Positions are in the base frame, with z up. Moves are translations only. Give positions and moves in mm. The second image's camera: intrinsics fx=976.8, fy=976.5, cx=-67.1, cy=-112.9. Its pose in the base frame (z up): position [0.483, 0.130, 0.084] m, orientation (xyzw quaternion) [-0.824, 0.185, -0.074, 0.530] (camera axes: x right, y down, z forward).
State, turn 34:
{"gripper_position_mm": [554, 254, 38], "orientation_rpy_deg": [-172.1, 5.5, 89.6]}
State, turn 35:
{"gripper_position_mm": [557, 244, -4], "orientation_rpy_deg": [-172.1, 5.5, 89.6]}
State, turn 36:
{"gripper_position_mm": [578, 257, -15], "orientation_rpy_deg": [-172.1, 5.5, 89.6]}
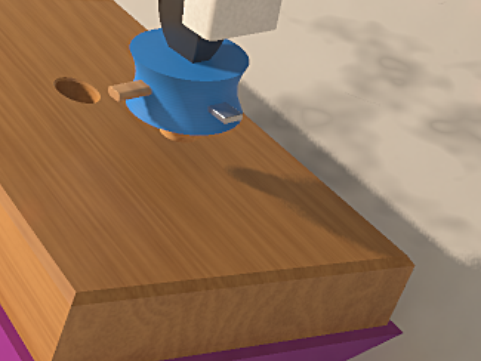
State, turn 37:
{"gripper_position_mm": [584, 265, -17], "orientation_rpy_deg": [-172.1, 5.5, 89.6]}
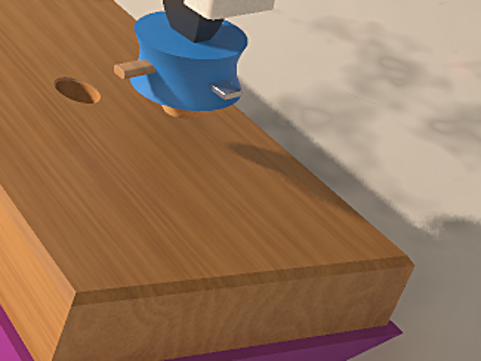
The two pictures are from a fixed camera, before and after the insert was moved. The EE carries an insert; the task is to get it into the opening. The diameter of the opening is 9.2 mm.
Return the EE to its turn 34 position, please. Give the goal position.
[554, 254, 38]
